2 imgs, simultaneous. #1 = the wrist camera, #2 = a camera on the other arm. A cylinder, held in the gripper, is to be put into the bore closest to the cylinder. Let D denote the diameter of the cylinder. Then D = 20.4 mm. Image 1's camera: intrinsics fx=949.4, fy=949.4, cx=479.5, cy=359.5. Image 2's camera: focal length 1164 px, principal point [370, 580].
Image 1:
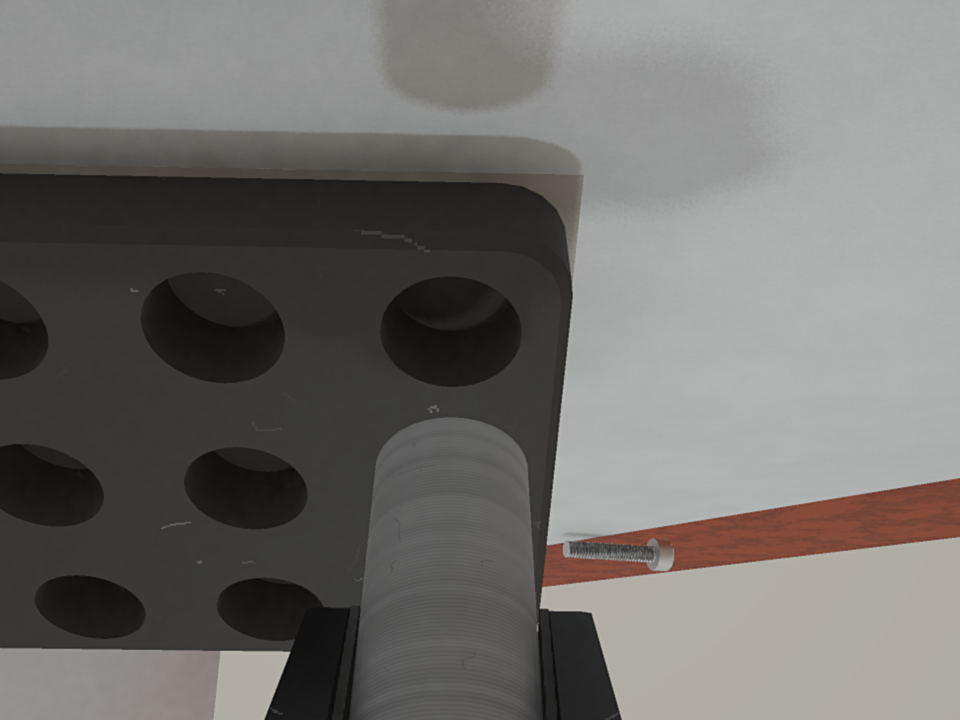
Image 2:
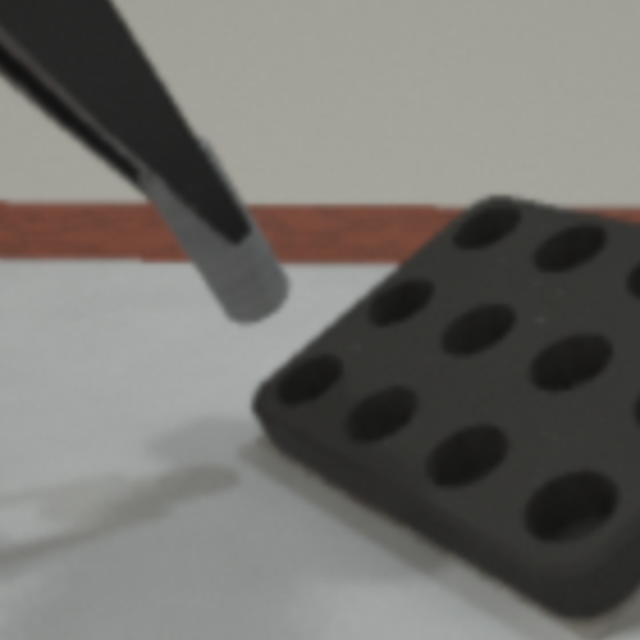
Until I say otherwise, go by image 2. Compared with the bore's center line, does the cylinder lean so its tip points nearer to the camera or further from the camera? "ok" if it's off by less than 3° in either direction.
ok
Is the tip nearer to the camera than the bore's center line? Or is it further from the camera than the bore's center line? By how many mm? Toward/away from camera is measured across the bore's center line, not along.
0.6 mm further
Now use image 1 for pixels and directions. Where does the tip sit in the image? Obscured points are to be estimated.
[451, 461]
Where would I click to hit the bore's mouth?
[451, 334]
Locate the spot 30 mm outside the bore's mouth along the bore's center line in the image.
[445, 474]
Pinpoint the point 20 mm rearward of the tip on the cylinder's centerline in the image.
[449, 583]
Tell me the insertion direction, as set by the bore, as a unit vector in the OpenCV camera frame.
[0.00, -0.65, 0.76]
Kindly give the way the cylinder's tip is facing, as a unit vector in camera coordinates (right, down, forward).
[-0.01, -0.64, 0.77]
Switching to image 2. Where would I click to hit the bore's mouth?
[309, 379]
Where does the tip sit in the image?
[262, 305]
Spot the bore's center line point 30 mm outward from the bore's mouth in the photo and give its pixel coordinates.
[261, 299]
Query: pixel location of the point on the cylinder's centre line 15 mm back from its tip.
[235, 261]
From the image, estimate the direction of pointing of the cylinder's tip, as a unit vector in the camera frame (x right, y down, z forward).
[0.42, 0.64, 0.64]
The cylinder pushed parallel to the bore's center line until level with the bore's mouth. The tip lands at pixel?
[306, 380]
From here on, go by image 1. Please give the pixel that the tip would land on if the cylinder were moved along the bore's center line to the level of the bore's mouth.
[456, 332]
